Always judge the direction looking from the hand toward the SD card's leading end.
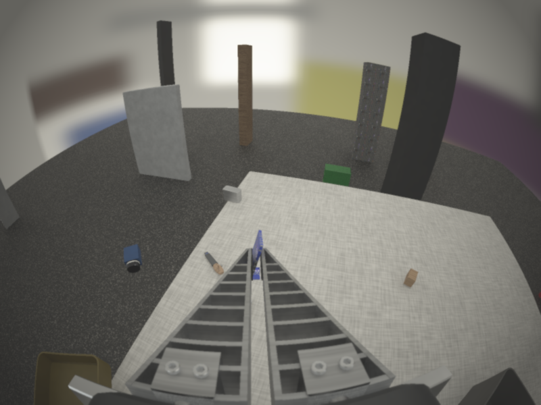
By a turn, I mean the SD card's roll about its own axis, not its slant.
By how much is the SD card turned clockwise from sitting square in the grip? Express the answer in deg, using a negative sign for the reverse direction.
18

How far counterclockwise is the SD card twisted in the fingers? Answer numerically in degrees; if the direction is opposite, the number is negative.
-18
